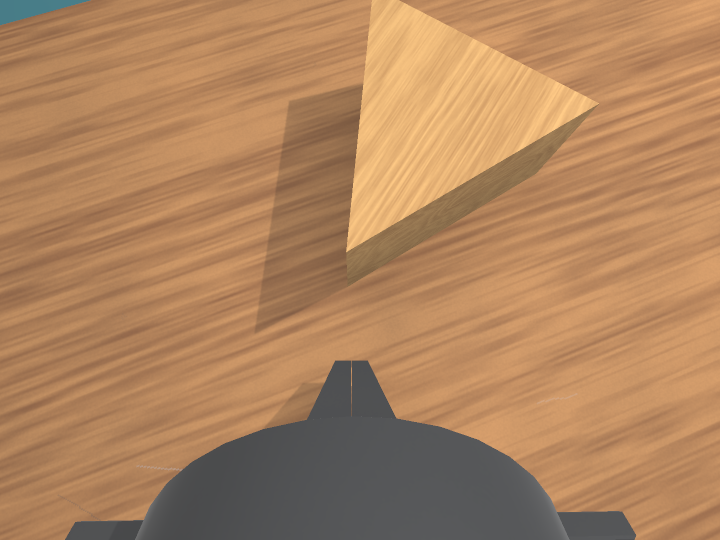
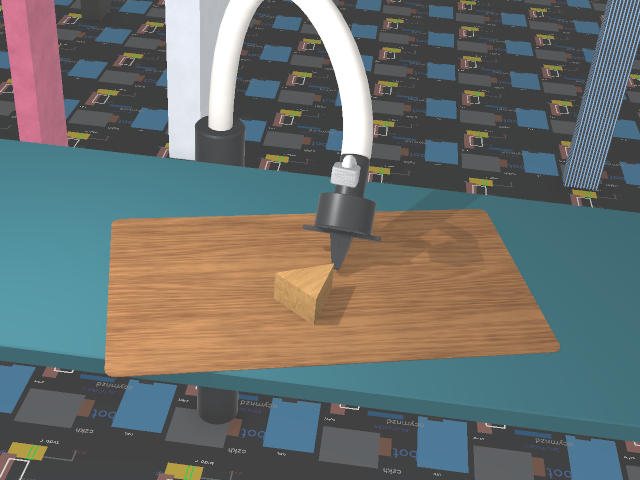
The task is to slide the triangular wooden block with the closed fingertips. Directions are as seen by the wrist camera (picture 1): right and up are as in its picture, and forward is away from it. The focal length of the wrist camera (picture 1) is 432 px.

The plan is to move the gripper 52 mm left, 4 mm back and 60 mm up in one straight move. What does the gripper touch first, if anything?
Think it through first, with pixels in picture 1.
Path of the gripper's tip: (351, 379) to (184, 191)
Height above the table: 10 mm to 28 mm
Nothing is in the way.
Answer: Nothing
